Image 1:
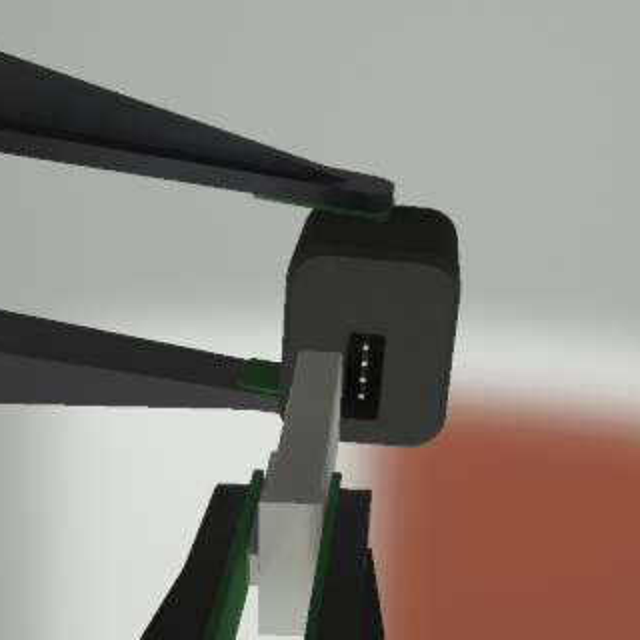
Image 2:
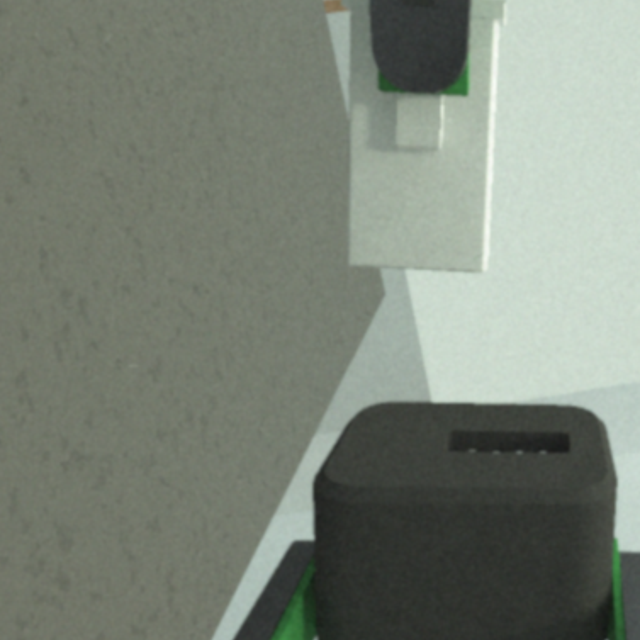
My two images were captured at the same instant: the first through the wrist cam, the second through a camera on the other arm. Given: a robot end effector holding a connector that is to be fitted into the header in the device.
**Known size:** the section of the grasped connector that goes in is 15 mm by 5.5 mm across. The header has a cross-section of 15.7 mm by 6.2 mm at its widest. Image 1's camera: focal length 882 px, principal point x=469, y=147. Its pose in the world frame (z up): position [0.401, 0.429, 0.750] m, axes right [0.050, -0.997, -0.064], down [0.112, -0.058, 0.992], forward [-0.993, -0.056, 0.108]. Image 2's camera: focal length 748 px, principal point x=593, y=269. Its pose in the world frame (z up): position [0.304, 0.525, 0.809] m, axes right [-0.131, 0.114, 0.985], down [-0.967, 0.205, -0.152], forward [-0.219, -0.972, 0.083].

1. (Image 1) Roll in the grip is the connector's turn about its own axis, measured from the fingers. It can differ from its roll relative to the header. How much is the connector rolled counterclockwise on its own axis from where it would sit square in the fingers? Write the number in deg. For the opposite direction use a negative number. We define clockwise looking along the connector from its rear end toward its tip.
0.0

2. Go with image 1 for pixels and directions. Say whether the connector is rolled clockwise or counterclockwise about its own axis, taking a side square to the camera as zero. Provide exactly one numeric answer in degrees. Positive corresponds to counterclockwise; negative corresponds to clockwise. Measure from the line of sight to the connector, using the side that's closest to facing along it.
6.7

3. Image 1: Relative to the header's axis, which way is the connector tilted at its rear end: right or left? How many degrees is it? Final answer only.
1.3° right

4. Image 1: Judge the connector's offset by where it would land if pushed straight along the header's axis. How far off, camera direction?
10 mm too close to the camera.

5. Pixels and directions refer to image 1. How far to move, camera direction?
10 mm away from the camera.
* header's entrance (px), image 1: x=362, y=377
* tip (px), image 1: x=319, y=400
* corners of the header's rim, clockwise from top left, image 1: x=347, y=331, x=386, y=335, x=378, y=421, x=339, y=418
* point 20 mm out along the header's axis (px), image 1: x=351, y=455
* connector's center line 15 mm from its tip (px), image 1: x=305, y=477
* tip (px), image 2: x=419, y=265
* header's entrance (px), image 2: x=508, y=441
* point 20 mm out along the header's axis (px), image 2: x=512, y=287
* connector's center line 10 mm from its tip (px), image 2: x=422, y=176
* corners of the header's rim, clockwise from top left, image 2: x=448, y=430, x=569, y=432, x=571, y=453, x=442, y=451
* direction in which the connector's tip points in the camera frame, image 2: [-0.07, 0.98, 0.18]
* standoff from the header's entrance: 23 mm
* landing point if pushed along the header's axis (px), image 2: x=418, y=457
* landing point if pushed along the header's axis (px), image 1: x=337, y=316

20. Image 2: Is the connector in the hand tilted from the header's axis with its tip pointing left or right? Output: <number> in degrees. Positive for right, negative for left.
-1.4
